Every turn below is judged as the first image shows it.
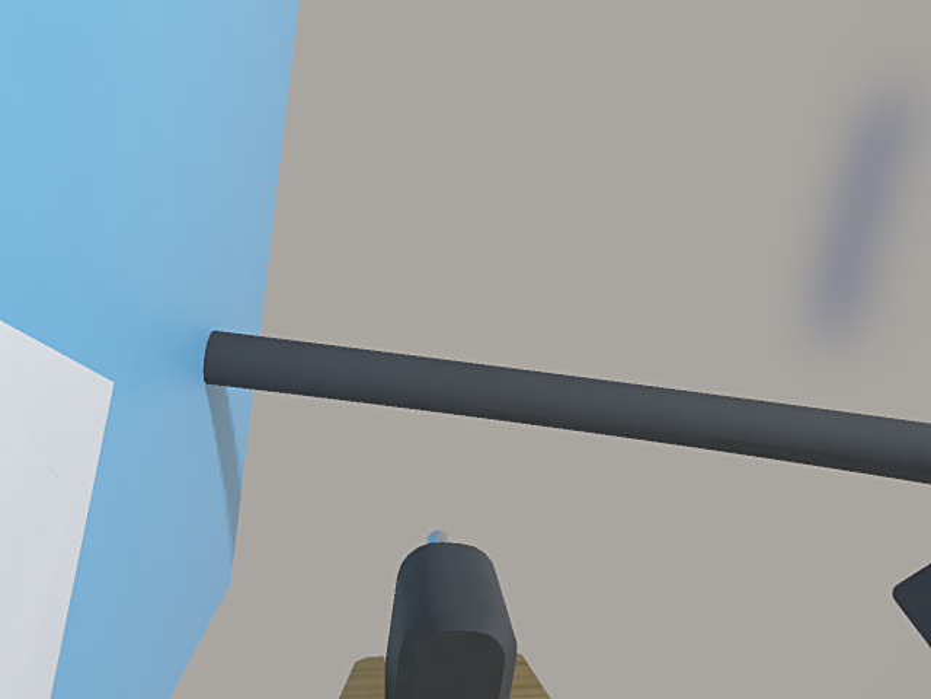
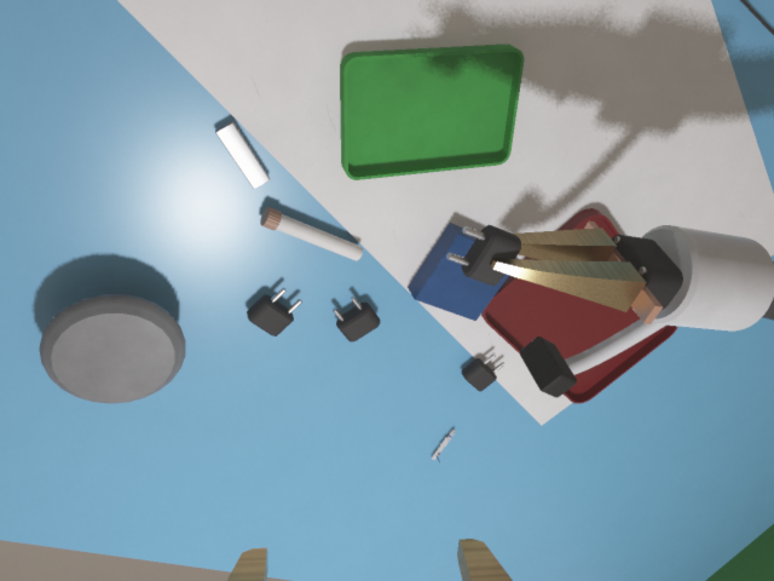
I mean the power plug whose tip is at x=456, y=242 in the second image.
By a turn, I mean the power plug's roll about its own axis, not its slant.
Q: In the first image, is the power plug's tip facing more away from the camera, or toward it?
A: Away

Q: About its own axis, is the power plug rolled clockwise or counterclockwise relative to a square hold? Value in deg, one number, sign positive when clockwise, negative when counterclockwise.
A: 7.0
